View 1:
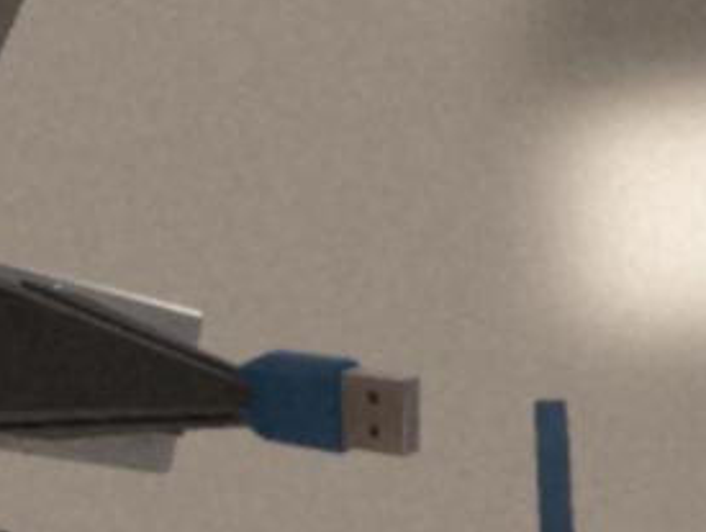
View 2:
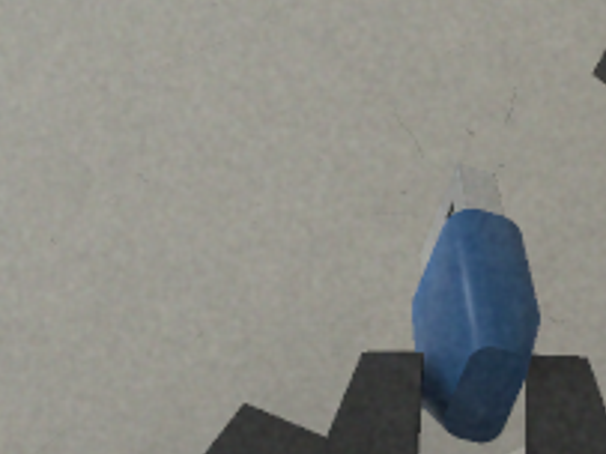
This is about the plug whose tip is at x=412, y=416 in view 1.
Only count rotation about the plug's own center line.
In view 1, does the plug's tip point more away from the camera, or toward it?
Toward

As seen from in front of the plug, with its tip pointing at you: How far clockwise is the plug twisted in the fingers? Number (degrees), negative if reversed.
-19

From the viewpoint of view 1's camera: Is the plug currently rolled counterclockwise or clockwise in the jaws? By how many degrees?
Counterclockwise, 19 degrees

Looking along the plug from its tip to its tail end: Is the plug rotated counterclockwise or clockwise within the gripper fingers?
Counterclockwise
